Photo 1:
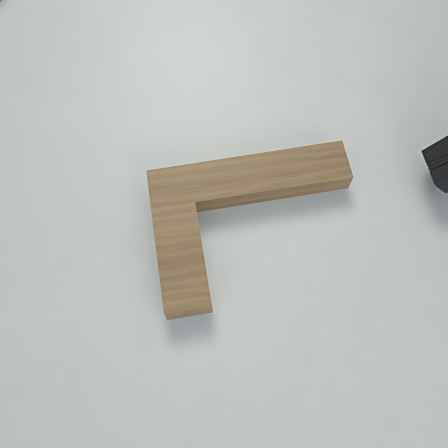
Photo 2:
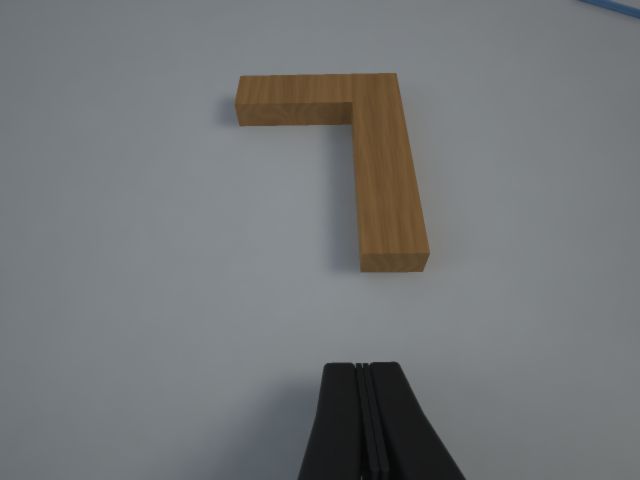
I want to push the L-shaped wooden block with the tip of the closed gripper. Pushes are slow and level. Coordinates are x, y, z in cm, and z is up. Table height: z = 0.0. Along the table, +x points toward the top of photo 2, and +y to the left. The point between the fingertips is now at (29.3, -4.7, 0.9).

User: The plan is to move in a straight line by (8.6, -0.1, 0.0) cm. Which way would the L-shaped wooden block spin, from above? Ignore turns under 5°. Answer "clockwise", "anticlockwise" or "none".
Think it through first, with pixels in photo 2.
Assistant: The push goes from (361, 391) to (351, 182).
In photo 2, it goes mostly up.
The center of mass is at (349, 136).
The push's line passes through the center of mass.
Pushing up, through the center of mass, slides it with almost no turn.
Answer: none

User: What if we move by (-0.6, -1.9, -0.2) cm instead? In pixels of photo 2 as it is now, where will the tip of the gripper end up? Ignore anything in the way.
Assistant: (426, 412)
